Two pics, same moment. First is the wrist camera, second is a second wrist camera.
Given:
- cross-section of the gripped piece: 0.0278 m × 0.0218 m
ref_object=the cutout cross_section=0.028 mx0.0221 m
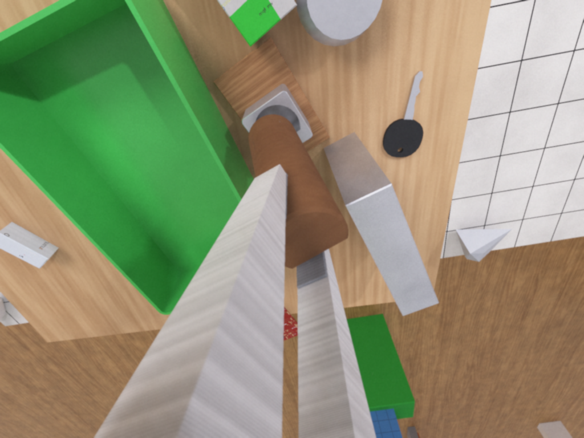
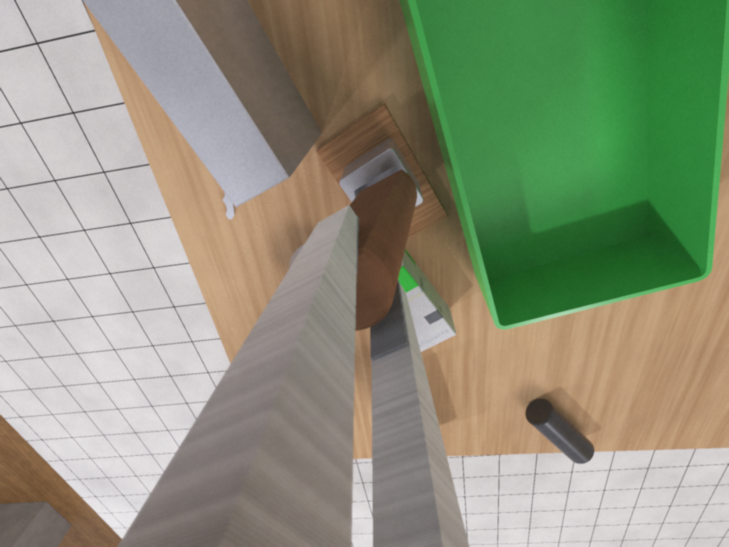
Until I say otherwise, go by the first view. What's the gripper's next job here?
Swing the gripped piece's tail end 8° left and 3° to the near side, pivoting on its tip. Turn it 2° counterclockwise, as seen from its tail end. Shift the gripped piece 3.3 mm right and 2.3 mm to the near side. Then push it straight in.
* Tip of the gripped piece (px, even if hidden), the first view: [272, 137]
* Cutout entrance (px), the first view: [277, 128]
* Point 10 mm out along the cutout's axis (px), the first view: [277, 133]
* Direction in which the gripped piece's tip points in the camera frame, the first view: [-0.19, -0.59, 0.79]
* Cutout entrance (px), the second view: [381, 192]
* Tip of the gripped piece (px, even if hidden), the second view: [388, 194]
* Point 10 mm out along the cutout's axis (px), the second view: [381, 198]
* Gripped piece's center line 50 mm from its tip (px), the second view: [370, 230]
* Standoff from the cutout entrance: 10.0 mm
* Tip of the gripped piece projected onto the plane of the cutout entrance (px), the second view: [388, 188]
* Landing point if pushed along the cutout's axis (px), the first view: [272, 132]
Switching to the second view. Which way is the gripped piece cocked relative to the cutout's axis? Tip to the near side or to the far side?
Far side
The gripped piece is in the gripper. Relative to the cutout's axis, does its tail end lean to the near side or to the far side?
Near side
